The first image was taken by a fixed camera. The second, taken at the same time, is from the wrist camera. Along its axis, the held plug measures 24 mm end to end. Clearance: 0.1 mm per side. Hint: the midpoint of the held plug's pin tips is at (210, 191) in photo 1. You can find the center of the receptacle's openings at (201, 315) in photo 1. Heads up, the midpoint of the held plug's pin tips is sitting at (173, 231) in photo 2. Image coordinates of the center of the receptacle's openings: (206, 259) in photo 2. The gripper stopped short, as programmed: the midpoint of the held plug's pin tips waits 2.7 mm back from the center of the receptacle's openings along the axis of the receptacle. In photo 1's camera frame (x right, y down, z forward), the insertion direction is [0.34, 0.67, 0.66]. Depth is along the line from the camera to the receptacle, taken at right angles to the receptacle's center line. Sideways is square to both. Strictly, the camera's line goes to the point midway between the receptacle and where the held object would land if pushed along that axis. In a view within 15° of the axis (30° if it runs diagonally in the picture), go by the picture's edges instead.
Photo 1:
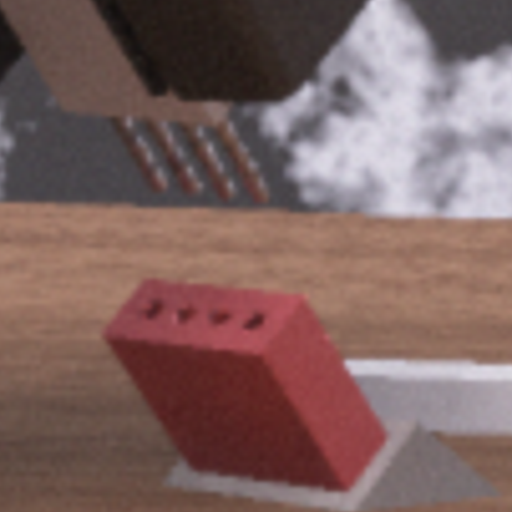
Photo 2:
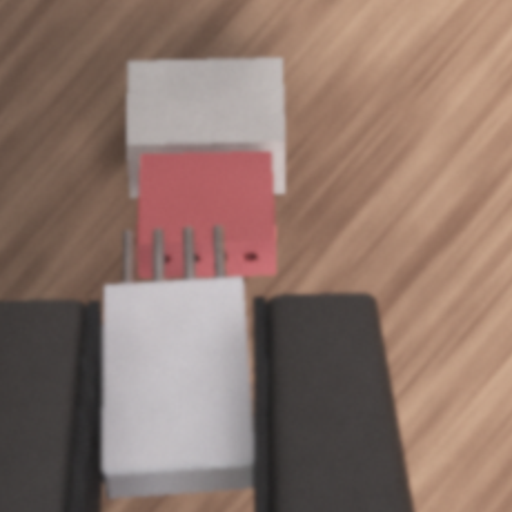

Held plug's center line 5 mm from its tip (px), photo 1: (171, 124)
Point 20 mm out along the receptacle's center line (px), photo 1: (26, 36)
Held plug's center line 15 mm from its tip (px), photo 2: (177, 376)
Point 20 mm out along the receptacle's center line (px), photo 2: (207, 453)
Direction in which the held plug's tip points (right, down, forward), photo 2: [-0.07, -0.62, 0.78]
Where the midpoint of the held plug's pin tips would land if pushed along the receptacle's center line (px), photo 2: (173, 207)
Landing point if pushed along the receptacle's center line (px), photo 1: (232, 227)

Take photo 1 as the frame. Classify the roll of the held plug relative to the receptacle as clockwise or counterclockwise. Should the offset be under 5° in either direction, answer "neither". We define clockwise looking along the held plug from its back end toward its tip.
neither

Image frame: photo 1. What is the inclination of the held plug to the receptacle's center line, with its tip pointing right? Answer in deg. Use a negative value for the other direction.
-1

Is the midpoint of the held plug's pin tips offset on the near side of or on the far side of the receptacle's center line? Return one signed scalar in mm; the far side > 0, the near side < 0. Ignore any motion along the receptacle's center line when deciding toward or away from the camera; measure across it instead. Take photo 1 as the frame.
6.1

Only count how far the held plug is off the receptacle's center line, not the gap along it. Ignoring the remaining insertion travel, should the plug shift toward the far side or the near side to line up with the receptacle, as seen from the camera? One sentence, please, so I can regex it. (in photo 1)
It should shift toward the near side.

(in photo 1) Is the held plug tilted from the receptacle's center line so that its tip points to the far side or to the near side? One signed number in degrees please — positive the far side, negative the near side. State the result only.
2

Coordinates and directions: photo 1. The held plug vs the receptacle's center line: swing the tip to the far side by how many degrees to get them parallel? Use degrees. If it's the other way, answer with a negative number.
-2

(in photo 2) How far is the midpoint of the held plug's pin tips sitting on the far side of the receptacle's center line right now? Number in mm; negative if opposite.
-6.7

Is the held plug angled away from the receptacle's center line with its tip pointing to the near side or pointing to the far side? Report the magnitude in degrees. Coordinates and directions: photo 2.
0°
